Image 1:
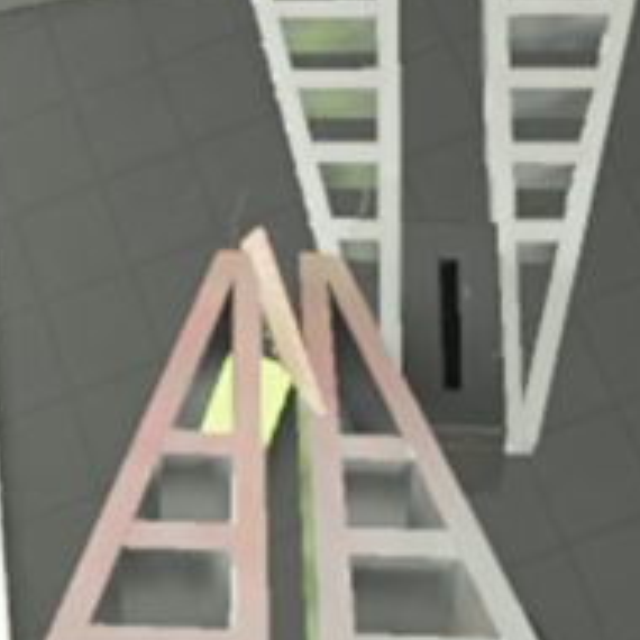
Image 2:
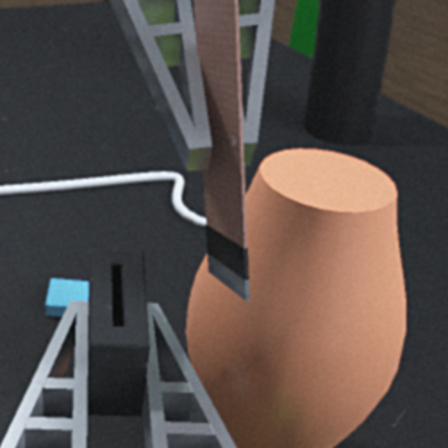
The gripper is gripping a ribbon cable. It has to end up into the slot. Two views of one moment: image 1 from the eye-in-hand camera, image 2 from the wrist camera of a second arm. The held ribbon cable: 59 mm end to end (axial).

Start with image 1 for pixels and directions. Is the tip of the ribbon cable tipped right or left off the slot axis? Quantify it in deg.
5 degrees left
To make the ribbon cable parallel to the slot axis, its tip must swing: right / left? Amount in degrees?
5 degrees right
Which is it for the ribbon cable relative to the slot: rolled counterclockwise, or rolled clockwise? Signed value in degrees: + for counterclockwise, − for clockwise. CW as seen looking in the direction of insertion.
21
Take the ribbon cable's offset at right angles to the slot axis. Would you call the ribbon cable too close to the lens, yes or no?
No
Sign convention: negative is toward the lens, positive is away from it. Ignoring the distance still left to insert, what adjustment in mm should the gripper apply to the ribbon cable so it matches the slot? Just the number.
-2
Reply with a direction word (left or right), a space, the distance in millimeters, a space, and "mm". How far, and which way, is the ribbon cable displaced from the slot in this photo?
left 20 mm
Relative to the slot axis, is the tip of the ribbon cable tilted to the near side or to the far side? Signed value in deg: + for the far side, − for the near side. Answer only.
23
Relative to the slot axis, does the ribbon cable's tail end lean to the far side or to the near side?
Near side
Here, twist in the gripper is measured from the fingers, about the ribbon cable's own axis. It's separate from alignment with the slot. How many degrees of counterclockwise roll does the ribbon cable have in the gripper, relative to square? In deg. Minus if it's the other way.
20
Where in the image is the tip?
[262, 305]
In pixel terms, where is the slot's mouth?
[451, 320]
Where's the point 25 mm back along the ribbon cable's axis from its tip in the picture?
[271, 310]
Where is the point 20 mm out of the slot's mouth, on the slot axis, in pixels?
[453, 244]
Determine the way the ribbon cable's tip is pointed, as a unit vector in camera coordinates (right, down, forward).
[0.02, 0.19, 0.98]
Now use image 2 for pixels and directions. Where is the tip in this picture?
[228, 285]
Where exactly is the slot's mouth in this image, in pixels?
[117, 293]
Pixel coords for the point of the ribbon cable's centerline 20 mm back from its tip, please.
[223, 182]
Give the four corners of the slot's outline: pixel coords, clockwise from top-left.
[111, 264], [122, 264], [124, 325], [112, 325]
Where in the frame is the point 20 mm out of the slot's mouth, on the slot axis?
[123, 216]
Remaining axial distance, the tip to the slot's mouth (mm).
3 mm
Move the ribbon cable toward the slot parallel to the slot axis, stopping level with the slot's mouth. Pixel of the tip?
[225, 297]
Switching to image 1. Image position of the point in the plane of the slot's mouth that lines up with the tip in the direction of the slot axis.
[264, 316]
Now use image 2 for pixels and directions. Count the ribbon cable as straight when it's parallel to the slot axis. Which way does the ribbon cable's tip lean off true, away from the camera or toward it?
Toward
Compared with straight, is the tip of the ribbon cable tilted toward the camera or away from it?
The tip is tilted 21° toward the camera.
